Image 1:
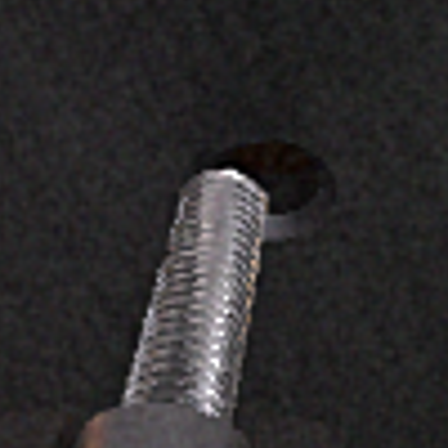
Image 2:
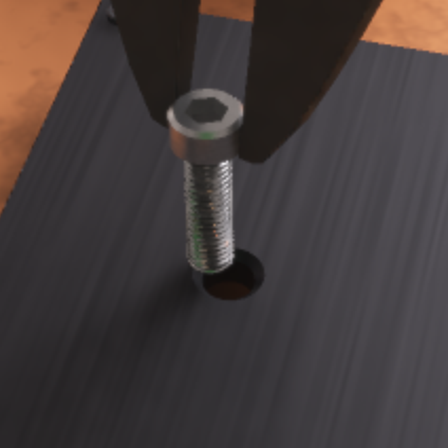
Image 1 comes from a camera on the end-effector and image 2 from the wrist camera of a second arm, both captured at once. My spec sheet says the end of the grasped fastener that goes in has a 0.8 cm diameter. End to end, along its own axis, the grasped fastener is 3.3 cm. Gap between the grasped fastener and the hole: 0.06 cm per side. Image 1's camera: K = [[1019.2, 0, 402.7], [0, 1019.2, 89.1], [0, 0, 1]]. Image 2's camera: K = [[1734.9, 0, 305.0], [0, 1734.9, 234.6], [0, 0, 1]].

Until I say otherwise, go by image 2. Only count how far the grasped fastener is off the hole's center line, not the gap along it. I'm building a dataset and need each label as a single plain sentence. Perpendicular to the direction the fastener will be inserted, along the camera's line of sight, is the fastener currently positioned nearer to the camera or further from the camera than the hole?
It is positioned further from the camera.
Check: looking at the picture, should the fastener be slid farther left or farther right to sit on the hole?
Farther right
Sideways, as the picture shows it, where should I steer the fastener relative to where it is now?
Further right
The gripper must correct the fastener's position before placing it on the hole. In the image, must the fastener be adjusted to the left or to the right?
To the right
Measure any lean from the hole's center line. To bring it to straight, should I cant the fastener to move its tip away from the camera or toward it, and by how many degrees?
Tip away from the camera, 3°
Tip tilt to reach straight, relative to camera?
3° away from the camera.
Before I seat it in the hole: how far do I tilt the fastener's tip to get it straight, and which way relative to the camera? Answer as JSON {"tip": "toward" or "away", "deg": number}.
{"tip": "away", "deg": 3}
